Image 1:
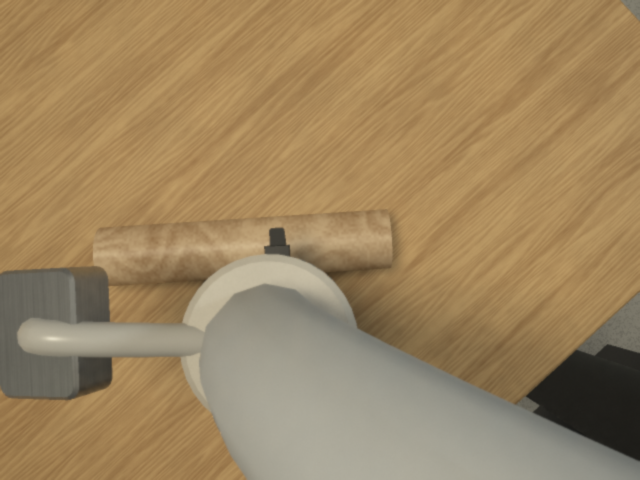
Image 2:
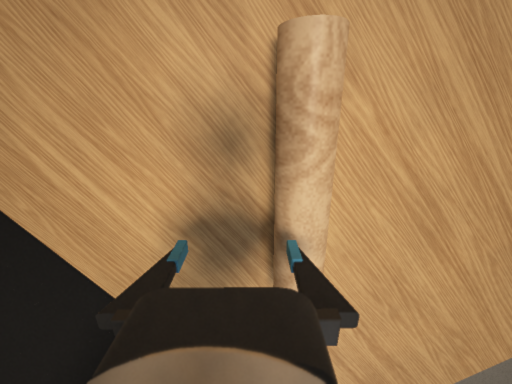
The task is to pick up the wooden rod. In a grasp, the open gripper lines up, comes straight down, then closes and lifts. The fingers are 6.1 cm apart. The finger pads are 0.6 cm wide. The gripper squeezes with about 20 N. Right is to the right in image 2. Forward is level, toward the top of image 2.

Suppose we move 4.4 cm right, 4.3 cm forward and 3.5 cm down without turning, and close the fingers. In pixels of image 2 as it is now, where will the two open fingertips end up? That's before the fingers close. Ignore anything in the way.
(258, 163) and (345, 164)

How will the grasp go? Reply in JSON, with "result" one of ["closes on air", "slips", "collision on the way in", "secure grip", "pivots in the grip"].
{"result": "secure grip"}
